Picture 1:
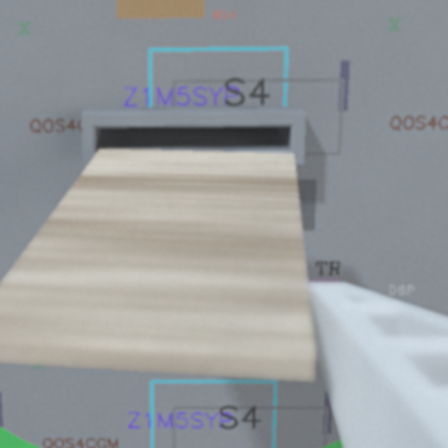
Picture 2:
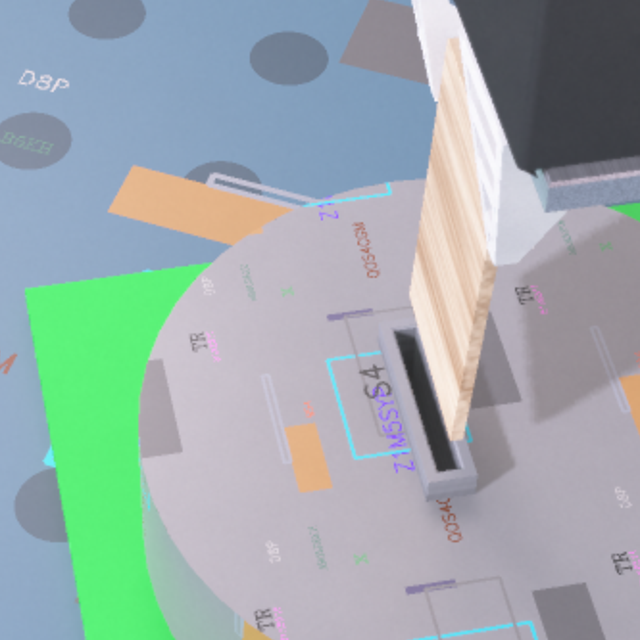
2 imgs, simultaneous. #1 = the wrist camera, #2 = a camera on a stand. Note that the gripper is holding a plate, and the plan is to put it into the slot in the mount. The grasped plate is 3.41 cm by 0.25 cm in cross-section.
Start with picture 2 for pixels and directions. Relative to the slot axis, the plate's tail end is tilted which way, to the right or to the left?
Right
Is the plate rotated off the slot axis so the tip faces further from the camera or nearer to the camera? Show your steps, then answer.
Tip at [435, 366]
50 mm back along its center line: [461, 215]
If it were straight, that would be at [453, 187]
The difference has a component of 25.2 px nearer to the camera
At about 4.05 px/mm, that's 25.2 / 4.05 = 6.2 mm
Its tail end leans asin(6.2 / 50) = 7° that way, so its tip points further from the camera
So: Further
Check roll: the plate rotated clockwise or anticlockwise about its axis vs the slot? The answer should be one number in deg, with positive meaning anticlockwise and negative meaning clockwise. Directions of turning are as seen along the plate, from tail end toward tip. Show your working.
Across its tip, its midline runs from [429, 367] to [441, 365]
Matched to the slot, that would run from [429, 367] to [441, 365]
So it's rolled about 0°
So: 0
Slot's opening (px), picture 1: [193, 139]
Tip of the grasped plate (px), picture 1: [195, 157]
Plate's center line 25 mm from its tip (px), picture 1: [182, 198]
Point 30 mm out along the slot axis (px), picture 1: [203, 184]
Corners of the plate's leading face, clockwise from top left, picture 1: [100, 148], [294, 153], [293, 167], [100, 162]
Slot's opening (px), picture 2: [427, 396]
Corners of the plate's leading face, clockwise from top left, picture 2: [409, 295], [421, 293], [462, 439], [450, 441]
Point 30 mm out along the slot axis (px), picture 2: [437, 296]
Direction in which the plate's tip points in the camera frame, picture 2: [-0.02, 0.56, 0.83]
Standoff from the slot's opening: 9.2 mm
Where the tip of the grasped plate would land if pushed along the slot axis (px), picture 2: [432, 395]
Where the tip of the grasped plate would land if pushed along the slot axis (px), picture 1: [192, 145]
